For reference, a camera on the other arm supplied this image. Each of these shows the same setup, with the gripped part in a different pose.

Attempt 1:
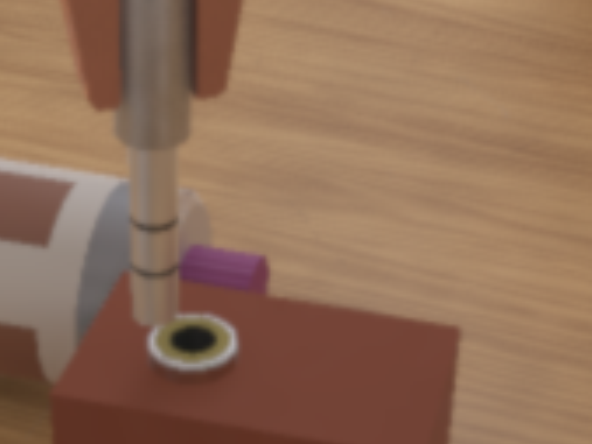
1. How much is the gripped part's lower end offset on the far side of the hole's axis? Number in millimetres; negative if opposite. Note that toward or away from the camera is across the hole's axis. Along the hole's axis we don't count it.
-1

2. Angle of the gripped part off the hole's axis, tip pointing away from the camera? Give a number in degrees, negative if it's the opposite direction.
0

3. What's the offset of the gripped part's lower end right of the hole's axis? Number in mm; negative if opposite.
-5

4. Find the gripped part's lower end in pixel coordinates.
[156, 318]

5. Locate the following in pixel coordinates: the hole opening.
[193, 339]

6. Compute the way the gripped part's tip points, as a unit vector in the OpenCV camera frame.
[-0.08, 0.84, 0.54]

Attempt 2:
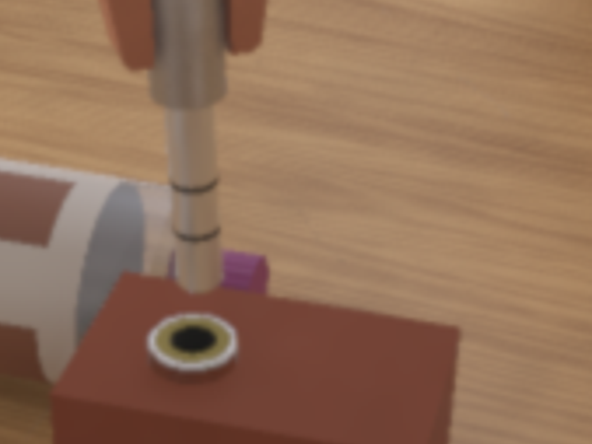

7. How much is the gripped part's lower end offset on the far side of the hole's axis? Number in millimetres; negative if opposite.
-3

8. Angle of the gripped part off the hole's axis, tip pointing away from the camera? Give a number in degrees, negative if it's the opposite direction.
0

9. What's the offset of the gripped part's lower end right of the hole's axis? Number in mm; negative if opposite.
+1

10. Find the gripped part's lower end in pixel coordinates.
[200, 283]

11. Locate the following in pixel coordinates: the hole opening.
[193, 339]

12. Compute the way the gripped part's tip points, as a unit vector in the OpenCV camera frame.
[-0.03, 0.83, 0.55]

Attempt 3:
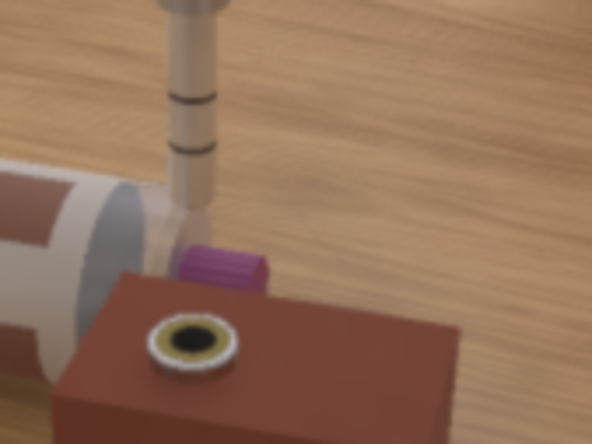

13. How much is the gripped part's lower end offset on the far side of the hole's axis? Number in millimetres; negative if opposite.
0

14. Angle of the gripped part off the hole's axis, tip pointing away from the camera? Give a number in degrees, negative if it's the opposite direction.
0

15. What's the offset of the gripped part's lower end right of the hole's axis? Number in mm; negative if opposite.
0

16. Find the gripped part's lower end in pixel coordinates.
[192, 200]

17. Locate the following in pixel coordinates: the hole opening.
[193, 339]

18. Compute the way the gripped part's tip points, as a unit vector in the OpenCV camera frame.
[-0.08, 0.84, 0.54]

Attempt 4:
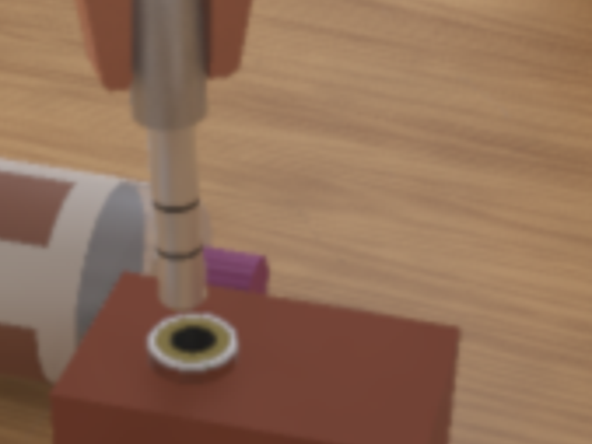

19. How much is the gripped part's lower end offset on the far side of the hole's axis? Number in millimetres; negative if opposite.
0

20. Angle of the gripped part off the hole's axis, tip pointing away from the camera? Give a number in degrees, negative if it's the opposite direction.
-1

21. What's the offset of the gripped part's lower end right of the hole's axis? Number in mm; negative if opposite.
-1

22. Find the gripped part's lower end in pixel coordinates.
[183, 301]

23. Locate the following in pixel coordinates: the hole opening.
[193, 339]

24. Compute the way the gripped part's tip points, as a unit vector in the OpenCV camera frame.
[-0.03, 0.84, 0.54]

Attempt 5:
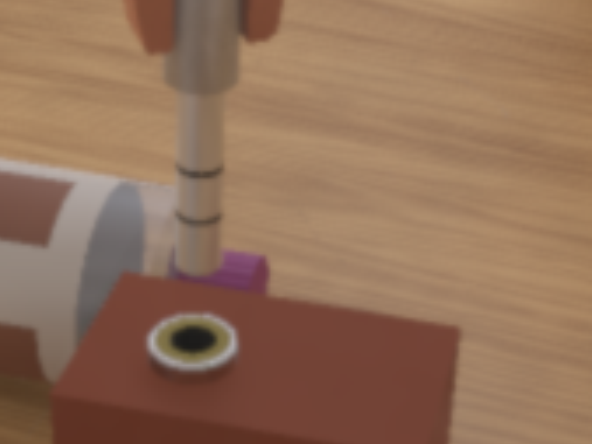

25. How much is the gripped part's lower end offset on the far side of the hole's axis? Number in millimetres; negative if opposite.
+2

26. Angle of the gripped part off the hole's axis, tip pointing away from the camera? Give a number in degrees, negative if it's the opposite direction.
0

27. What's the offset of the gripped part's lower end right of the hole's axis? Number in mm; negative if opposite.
+1

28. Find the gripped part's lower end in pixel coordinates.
[198, 267]

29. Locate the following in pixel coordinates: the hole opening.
[193, 339]

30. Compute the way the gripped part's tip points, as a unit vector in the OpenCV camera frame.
[-0.09, 0.84, 0.54]
